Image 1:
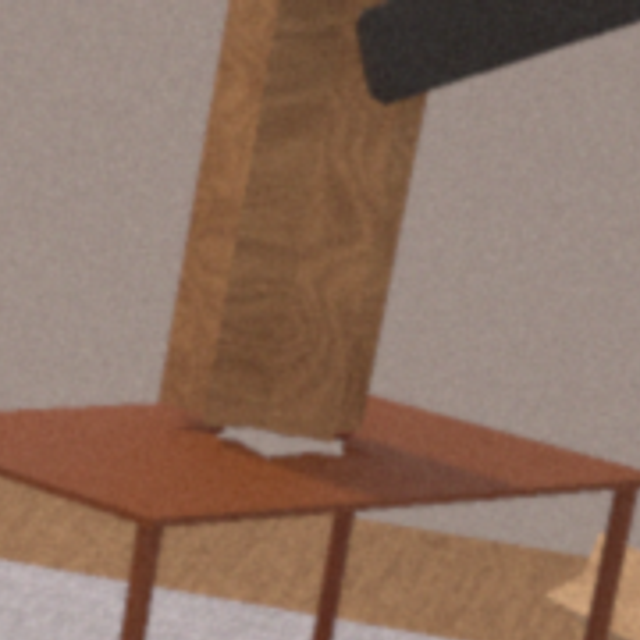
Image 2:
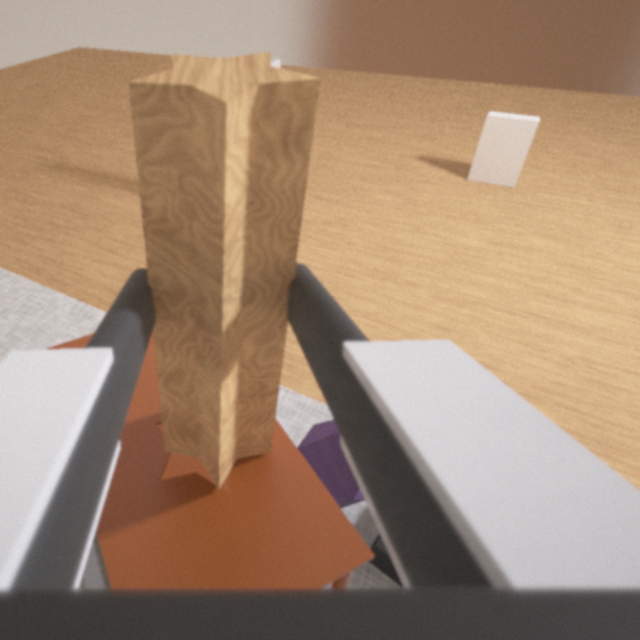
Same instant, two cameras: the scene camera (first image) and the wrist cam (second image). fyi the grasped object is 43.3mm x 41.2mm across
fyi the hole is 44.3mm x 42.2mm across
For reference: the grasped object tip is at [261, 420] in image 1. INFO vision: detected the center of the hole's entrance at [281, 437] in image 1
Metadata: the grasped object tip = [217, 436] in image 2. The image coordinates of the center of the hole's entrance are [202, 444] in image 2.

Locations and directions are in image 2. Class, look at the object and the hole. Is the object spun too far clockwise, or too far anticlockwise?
clockwise
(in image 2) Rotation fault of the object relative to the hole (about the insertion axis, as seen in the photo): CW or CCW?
CW
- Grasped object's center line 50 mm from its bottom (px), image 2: [218, 354]
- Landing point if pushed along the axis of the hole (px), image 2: [217, 439]
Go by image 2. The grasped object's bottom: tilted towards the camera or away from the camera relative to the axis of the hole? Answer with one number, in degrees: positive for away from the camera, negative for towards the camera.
2
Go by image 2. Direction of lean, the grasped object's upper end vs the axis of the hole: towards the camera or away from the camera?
Towards
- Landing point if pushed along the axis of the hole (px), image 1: [259, 430]
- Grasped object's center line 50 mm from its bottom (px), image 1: [306, 180]
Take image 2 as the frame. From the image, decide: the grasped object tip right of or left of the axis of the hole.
Right
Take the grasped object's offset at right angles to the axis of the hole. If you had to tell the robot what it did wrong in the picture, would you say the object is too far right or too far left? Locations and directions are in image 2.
I'd say it's too far right.
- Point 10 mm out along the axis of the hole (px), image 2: [201, 429]
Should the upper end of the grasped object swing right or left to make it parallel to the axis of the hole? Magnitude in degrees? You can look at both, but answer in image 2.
Left, 1 degree
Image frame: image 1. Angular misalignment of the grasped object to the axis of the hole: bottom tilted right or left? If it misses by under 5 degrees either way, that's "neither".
neither
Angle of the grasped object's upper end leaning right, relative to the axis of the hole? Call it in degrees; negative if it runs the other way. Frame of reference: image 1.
1
